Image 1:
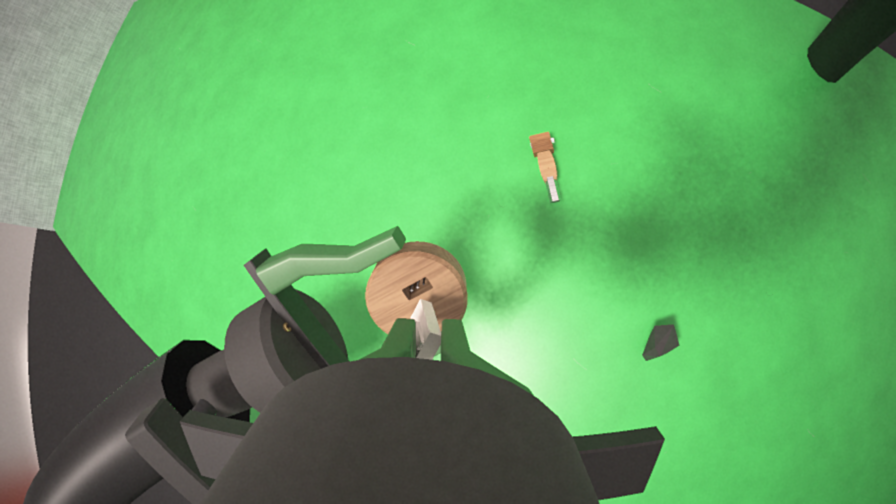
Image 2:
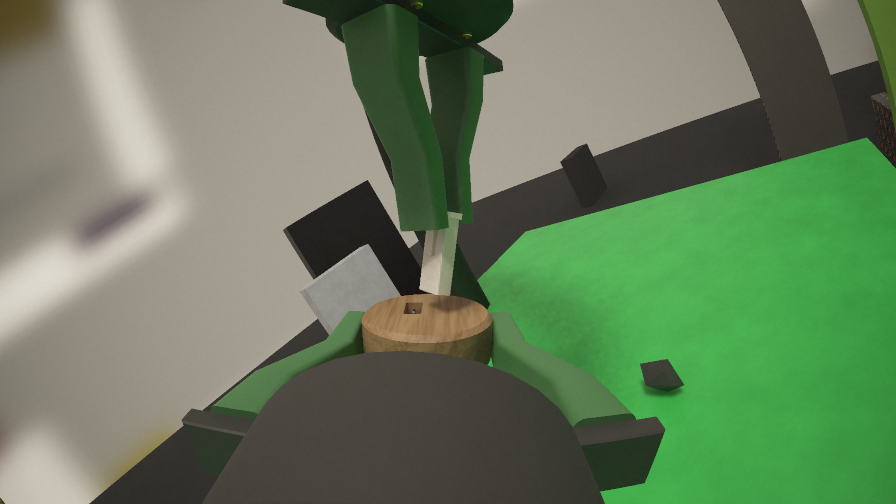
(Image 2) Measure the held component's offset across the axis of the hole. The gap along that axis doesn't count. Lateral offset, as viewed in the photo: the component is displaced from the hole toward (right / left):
Right
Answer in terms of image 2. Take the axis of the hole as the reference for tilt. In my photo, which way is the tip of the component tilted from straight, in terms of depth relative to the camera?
Toward the camera
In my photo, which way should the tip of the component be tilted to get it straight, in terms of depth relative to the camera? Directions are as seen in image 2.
Away from the camera
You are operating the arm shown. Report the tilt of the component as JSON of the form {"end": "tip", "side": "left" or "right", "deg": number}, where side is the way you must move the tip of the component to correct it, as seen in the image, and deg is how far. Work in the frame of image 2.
{"end": "tip", "side": "right", "deg": 7}
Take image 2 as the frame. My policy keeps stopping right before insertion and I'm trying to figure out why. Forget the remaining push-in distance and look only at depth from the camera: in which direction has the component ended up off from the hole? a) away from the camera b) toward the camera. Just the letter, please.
b
